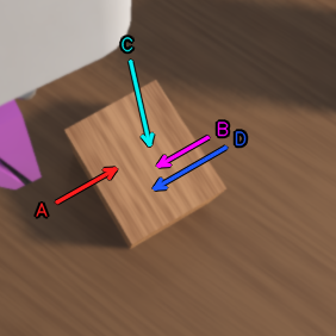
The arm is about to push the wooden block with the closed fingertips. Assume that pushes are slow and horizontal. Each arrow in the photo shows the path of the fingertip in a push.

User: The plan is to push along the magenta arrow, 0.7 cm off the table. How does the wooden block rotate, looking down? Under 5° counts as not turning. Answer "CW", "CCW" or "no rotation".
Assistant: no rotation
